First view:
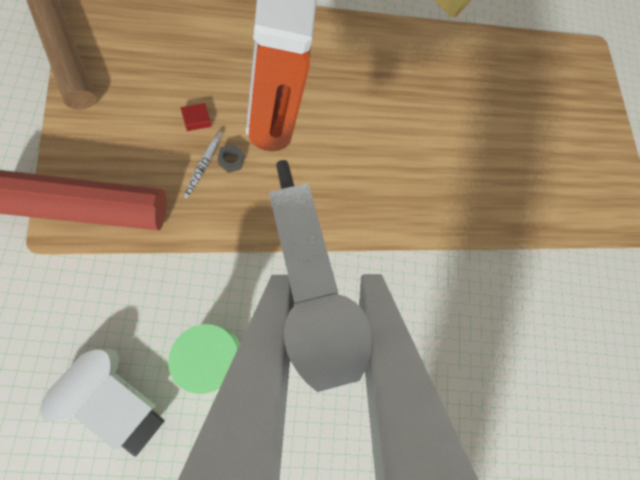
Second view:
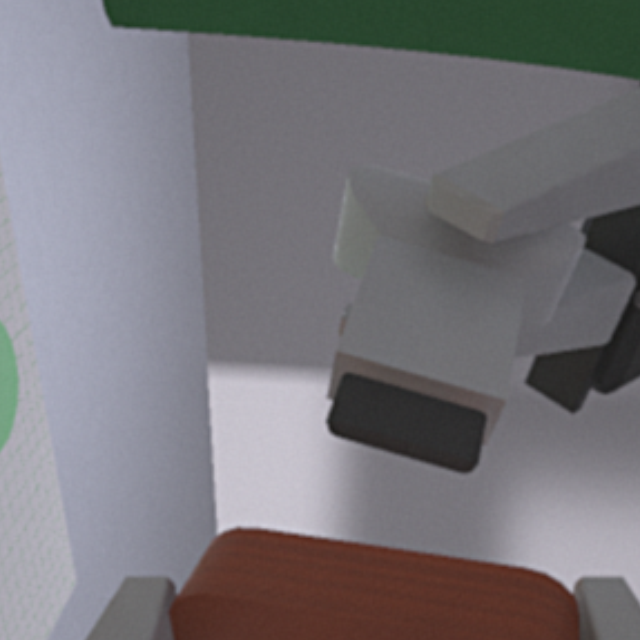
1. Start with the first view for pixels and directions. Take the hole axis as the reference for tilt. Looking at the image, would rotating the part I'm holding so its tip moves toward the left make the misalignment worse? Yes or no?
Yes
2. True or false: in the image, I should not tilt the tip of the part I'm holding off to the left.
True
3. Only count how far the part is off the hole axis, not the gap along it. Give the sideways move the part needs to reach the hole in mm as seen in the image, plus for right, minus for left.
-4 mm
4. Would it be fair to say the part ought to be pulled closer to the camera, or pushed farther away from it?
pulled
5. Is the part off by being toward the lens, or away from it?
Away from the lens, 2 mm.
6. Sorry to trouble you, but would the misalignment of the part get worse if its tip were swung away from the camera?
No
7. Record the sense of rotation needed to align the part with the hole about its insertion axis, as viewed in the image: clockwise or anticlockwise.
clockwise
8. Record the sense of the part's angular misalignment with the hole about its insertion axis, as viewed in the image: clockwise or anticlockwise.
anticlockwise
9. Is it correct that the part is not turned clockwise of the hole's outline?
Yes
